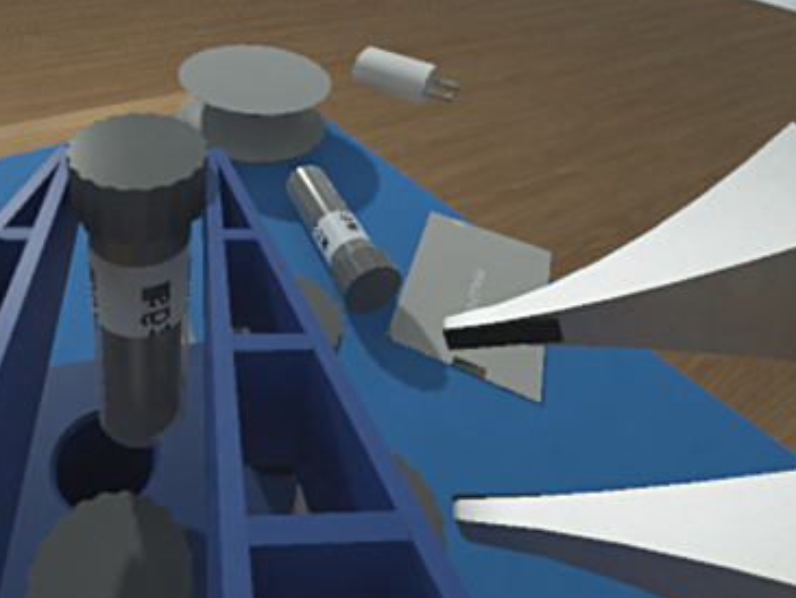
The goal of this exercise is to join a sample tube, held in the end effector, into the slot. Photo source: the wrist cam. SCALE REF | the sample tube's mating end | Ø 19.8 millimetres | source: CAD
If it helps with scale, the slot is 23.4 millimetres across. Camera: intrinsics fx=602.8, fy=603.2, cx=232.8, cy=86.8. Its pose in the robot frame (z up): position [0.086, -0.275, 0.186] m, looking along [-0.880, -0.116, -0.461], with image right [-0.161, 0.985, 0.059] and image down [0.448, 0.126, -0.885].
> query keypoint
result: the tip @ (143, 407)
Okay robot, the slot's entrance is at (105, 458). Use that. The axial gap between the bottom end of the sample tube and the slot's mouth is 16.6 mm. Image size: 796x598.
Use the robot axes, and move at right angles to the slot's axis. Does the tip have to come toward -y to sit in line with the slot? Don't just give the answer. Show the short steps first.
Move to the right ≈ -9.2 mm, along [-0.35, 0.94, 0.00]
Move away from the viewer ≈ -0.2 mm, along [-0.94, -0.35, 0.00]
y: -9.2 × 0.94 + -0.2 × -0.35 = -8.6 mm
So: yes

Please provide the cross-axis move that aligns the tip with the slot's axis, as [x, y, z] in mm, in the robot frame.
[3.4, -8.5, 0.0]

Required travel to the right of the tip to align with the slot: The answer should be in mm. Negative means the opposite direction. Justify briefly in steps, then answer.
Tip at (143, 407), slot at (105, 458)
Gap along the axis ≈ 16.6 mm
Pushed straight in, it lands at (143, 451)
Its miss has a component of 39.0 px to the right
Scale that way ≈ 4.26 px/mm
Offset = 39.0 / 4.26 = 9.2 mm
So: -9.2

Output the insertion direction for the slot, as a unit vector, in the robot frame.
[0.00, 0.00, -1.00]

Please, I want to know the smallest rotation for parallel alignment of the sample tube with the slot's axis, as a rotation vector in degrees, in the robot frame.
[0, 0, 0]

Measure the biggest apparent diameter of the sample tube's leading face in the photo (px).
79 px

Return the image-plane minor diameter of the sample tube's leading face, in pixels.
70 px

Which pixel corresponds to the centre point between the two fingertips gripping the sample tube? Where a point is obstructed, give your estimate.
(142, 177)

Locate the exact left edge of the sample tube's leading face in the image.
(103, 413)

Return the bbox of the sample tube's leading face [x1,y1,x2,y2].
[103, 373, 181, 446]

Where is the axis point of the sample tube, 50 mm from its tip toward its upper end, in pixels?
(140, 241)

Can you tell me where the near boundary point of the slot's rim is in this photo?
(105, 510)

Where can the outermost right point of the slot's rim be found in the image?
(154, 450)

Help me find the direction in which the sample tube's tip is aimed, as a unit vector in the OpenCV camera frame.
[-0.06, 0.89, 0.46]

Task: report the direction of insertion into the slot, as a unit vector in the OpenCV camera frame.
[-0.06, 0.89, 0.46]

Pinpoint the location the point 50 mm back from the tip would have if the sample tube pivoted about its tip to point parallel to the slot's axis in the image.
(140, 241)
